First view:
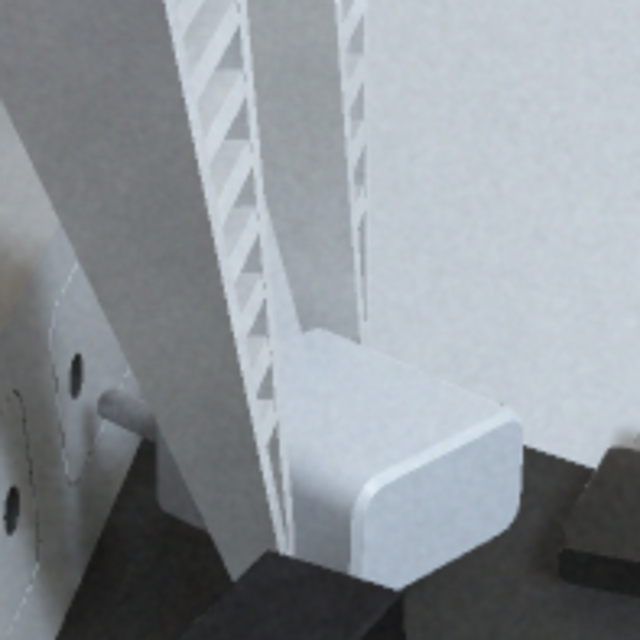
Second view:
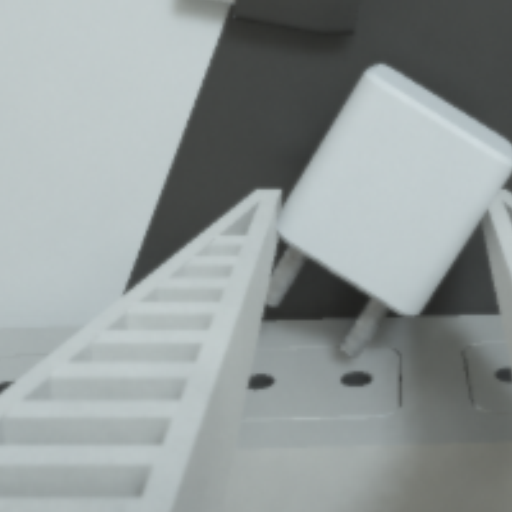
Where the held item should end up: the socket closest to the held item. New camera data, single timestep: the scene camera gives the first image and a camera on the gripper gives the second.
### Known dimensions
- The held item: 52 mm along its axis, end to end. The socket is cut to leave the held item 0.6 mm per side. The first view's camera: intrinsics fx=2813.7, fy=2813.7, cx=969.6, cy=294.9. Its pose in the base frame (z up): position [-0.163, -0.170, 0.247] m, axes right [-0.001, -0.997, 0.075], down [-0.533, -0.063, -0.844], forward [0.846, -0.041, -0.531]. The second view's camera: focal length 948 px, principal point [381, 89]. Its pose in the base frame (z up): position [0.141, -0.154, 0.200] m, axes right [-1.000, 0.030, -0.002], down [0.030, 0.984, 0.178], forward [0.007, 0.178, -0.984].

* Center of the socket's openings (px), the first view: [94, 337]
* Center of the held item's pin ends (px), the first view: [159, 379]
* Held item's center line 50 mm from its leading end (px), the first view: [436, 505]
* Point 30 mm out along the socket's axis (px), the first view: [316, 351]
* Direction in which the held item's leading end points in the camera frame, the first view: [-0.84, -0.31, 0.44]
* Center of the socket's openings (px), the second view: [307, 380]
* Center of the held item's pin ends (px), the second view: [308, 326]
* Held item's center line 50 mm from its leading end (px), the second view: [440, 116]
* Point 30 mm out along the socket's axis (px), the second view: [300, 232]
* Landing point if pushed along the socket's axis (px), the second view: [310, 365]
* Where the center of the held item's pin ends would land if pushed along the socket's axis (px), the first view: [98, 375]
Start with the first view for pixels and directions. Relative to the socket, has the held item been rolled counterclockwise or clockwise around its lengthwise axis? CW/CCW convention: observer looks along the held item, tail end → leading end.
Clockwise
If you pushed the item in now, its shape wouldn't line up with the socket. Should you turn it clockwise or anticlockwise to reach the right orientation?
Turn it anticlockwise.
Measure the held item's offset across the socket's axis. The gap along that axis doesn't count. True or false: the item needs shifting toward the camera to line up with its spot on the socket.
True
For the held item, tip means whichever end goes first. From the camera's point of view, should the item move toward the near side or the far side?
Toward the near side.
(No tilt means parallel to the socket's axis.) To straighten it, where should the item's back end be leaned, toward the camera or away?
It should be leaned away from the camera.
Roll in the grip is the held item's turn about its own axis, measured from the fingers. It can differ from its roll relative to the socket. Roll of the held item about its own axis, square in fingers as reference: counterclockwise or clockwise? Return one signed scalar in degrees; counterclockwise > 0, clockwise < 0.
-9
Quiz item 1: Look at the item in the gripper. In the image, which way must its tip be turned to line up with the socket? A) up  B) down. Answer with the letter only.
B
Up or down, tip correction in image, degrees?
Down 16°
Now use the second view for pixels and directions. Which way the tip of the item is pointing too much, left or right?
It points too much to the left.
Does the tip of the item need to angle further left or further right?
Further right
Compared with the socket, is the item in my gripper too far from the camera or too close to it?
It's too far from the camera.
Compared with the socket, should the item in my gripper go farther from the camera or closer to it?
It should go closer to the camera.
